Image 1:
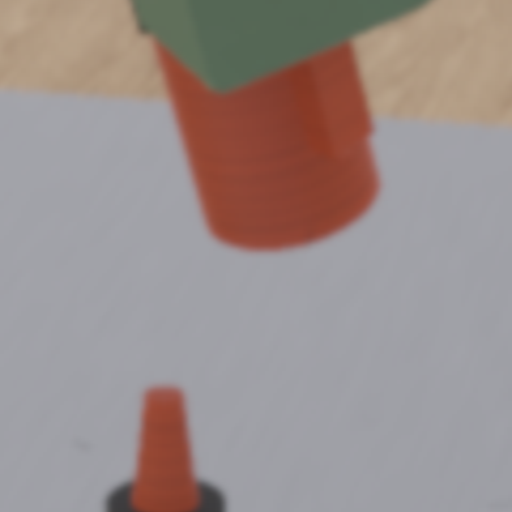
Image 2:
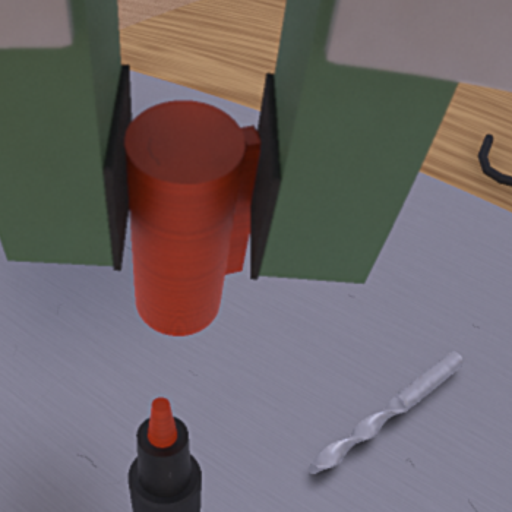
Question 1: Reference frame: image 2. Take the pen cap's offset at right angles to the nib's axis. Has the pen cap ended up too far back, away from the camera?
Yes

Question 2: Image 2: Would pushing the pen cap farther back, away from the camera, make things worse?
Yes

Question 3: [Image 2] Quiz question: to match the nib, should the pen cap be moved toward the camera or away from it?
Toward it

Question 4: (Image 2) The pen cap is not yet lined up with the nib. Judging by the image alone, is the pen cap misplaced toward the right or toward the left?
Toward the right

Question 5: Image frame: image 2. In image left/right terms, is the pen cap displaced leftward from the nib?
No

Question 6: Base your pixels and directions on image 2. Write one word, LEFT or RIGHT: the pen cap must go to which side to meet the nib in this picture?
LEFT

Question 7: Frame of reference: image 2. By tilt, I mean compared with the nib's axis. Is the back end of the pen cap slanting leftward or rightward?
It slants rightward.

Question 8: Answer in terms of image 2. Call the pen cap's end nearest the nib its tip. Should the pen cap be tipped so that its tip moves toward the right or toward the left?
Its tip should move toward the right.

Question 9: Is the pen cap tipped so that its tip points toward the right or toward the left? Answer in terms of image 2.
Its tip points toward the left.

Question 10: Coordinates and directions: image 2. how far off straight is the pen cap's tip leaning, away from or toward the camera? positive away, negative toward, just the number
+16.2°

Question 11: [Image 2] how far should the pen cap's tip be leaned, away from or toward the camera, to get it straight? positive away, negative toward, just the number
-16.2°
